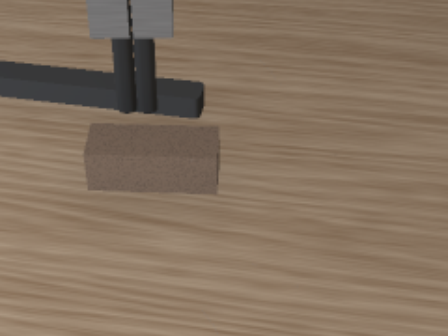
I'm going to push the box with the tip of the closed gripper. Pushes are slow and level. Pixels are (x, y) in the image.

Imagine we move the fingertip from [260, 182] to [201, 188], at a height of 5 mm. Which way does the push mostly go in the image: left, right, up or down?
left

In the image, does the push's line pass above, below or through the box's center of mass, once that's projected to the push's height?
Below it

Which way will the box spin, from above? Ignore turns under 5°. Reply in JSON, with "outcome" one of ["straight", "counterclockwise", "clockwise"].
{"outcome": "clockwise"}
